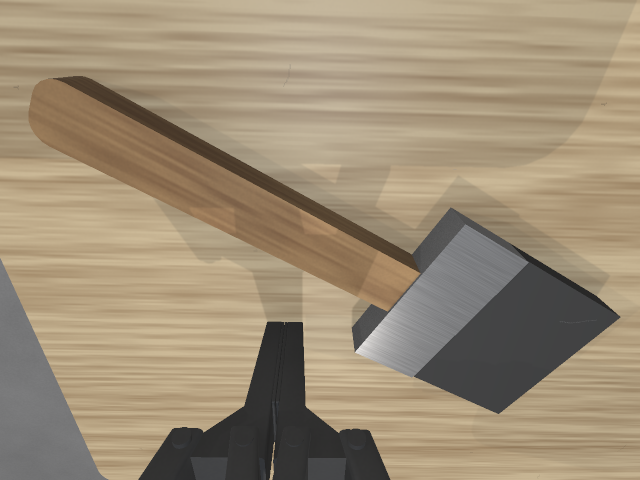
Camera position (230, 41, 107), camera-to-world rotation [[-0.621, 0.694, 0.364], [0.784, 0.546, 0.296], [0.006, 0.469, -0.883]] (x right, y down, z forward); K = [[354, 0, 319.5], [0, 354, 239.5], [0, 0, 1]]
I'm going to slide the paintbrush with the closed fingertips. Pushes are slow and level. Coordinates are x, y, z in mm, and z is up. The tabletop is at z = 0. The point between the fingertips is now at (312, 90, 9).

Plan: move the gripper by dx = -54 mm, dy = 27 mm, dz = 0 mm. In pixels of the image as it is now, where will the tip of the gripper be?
(445, 282)

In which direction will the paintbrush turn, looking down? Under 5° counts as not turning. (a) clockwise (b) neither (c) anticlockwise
b
